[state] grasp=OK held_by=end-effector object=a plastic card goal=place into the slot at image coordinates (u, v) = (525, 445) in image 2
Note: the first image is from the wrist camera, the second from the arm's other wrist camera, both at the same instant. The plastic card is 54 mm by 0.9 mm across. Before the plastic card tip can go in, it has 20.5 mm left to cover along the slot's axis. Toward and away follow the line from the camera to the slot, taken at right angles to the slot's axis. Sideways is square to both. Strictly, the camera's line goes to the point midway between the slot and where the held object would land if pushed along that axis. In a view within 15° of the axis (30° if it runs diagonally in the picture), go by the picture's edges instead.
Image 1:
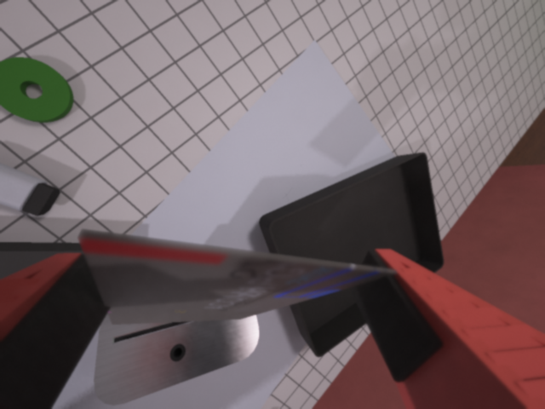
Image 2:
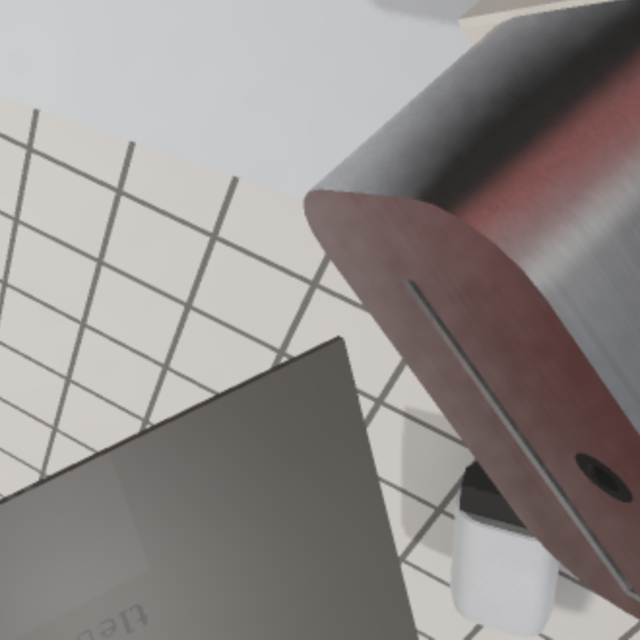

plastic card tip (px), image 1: [185, 320]
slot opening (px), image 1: [176, 323]
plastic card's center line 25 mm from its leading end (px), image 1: [199, 312]
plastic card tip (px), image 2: [388, 521]
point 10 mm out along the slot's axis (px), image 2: [470, 498]
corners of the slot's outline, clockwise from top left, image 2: [404, 282], [414, 284], [638, 598], [626, 591]
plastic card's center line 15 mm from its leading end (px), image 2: [284, 577]
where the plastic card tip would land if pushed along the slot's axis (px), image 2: [503, 410]
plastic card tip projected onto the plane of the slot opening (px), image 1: [189, 321]

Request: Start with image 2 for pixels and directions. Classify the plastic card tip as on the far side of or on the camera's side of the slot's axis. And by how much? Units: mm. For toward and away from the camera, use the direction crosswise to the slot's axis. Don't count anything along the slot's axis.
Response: 4.3 mm to the camera's side

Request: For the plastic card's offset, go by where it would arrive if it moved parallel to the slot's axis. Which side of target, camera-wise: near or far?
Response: Near.

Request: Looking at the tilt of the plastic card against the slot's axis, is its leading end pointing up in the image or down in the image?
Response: down

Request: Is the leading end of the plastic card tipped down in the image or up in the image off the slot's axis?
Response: down

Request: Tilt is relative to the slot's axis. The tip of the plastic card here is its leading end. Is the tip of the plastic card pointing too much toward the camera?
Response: No

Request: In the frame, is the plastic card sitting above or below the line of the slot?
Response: Above

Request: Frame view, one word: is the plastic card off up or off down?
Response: up

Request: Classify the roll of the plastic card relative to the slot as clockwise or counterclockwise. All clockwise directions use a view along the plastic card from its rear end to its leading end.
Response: clockwise

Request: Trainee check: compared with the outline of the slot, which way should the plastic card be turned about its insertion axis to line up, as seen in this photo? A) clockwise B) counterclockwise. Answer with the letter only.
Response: B
